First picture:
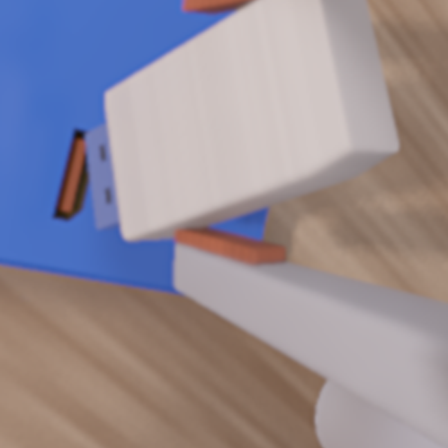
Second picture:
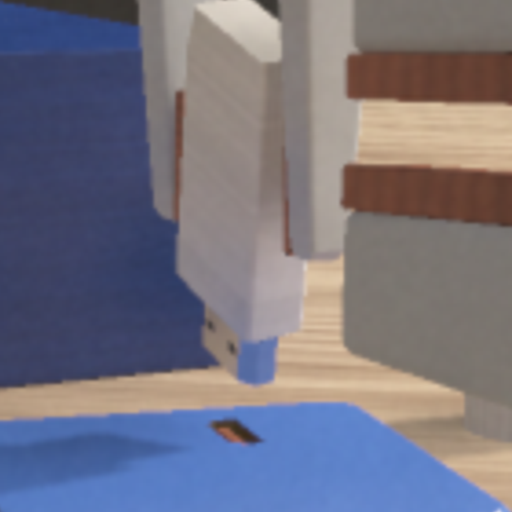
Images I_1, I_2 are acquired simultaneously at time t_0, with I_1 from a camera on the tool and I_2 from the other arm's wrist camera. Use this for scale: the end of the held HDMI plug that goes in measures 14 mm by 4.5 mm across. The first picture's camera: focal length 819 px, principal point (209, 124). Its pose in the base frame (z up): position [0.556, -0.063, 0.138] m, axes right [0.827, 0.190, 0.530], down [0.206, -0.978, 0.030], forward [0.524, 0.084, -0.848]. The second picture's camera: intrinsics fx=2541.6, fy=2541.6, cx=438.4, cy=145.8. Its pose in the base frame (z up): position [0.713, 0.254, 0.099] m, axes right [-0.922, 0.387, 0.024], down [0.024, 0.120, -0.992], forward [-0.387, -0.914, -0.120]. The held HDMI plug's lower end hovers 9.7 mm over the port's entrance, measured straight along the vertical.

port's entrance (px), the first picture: (76, 176)
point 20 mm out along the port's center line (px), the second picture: (235, 284)
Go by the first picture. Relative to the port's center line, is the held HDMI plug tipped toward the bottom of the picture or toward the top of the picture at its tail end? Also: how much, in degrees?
up, 20°
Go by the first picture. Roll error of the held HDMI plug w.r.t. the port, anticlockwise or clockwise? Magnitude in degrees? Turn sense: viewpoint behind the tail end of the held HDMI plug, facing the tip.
anticlockwise, 13°
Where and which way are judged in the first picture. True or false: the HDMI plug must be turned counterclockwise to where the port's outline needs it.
False
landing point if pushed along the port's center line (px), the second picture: (233, 431)
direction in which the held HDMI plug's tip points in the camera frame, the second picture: [-0.09, 0.88, 0.46]
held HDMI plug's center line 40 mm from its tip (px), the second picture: (250, 92)
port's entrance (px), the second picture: (233, 431)
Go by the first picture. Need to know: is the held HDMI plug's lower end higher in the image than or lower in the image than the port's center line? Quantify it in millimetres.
0 mm
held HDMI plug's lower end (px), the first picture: (103, 181)
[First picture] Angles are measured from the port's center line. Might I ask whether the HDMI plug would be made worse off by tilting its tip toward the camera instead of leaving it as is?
Yes
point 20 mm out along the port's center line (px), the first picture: (135, 188)
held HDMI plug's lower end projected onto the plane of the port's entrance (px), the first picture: (76, 176)
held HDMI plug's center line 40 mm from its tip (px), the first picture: (296, 92)
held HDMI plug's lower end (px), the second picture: (234, 360)
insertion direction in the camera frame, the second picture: [-0.02, 0.99, 0.12]
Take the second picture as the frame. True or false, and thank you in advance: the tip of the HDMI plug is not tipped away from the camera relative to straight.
False
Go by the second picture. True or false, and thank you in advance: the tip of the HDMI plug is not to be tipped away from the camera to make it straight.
True
